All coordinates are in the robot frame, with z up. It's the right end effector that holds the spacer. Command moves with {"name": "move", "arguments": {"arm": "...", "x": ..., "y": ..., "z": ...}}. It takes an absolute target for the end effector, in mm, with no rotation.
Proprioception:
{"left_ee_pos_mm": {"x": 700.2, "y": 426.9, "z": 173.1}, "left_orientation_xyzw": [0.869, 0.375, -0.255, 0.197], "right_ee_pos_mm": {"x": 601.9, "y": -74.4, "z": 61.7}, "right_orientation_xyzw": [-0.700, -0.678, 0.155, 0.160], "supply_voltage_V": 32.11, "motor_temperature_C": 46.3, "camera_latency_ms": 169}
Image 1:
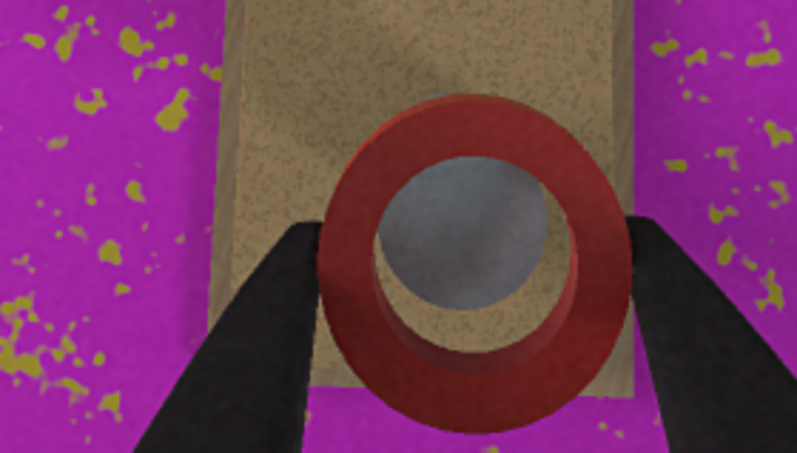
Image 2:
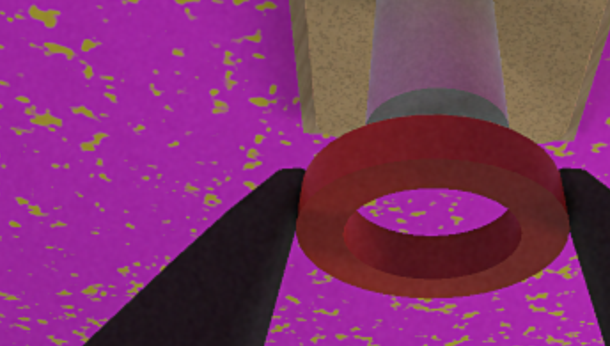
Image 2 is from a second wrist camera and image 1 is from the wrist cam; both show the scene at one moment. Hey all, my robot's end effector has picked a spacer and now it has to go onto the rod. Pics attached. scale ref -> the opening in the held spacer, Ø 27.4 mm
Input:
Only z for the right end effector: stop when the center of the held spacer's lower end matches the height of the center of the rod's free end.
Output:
{"name": "move", "arguments": {"arm": "right", "x": 601.9, "y": -74.4, "z": 50.1}}
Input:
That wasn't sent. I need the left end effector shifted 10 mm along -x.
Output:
{"name": "move", "arguments": {"arm": "left", "x": 690.2, "y": 426.9, "z": 173.1}}
